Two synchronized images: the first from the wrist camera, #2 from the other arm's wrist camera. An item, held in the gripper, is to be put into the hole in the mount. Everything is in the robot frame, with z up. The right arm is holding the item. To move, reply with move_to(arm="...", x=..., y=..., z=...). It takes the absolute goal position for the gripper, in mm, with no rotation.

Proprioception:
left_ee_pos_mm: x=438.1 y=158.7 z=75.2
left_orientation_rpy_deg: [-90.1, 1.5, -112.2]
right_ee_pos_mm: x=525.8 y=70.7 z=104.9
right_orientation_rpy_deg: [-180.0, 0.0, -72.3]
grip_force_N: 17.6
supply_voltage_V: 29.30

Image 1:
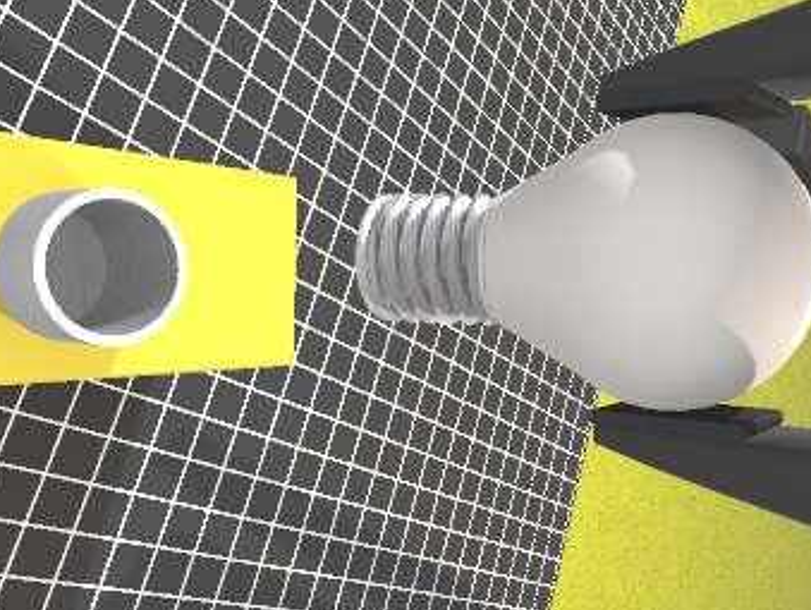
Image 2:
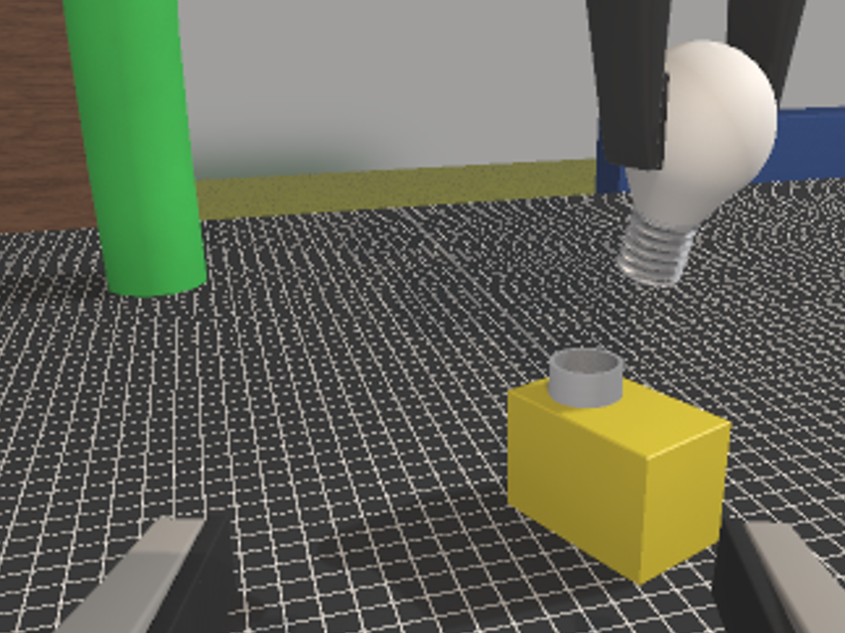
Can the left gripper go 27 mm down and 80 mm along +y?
move_to(arm="left", x=438.1, y=238.7, z=48.2)
